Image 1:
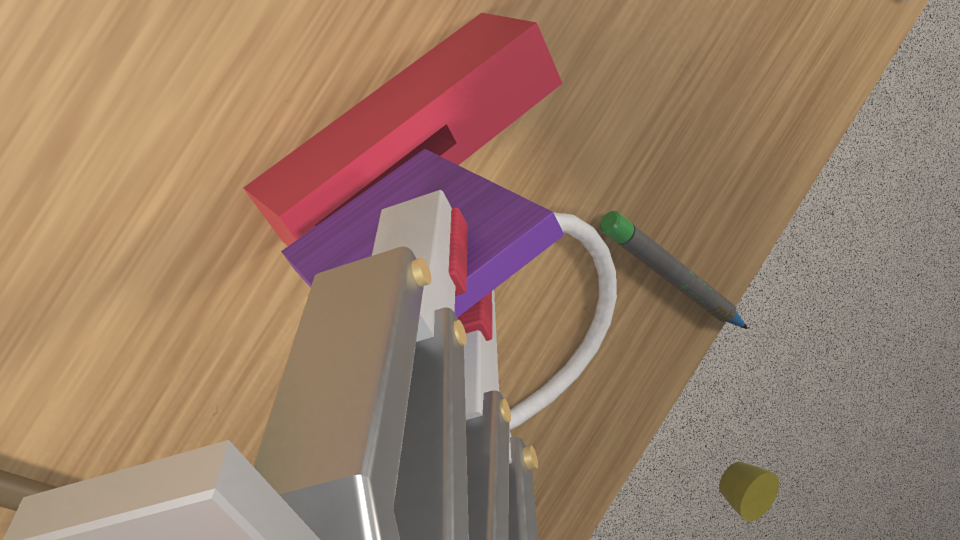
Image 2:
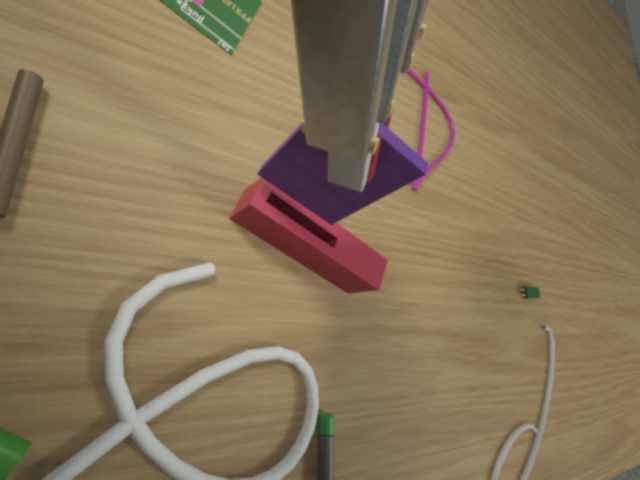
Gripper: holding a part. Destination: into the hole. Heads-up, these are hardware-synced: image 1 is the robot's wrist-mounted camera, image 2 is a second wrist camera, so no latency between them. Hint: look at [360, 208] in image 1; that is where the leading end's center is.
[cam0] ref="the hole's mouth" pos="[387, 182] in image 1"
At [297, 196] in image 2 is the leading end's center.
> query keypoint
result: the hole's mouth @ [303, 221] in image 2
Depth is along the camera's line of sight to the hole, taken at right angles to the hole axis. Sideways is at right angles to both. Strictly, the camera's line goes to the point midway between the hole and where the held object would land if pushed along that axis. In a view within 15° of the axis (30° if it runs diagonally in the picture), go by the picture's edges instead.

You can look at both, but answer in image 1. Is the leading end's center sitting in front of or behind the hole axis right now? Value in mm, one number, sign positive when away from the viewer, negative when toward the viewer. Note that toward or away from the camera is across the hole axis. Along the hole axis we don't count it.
-9.0

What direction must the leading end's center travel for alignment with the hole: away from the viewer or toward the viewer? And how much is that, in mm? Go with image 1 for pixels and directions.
Away, 9.0 mm

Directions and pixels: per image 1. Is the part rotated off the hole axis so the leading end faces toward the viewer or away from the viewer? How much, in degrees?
Away, 4°

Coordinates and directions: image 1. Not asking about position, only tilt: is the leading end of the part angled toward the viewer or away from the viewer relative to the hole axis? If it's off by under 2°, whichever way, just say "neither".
Away

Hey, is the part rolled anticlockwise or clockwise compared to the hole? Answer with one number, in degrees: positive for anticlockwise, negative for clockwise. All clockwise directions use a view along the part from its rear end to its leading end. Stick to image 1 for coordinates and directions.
-1
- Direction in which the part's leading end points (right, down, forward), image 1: [-0.46, -0.31, 0.83]
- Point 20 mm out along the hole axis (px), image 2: [325, 211]
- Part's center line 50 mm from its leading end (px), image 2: [360, 149]
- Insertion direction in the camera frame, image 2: [-0.56, 0.19, 0.81]
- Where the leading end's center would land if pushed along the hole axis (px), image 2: [288, 201]
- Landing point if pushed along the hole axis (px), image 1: [344, 198]

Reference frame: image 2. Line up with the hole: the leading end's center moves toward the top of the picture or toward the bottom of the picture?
Down
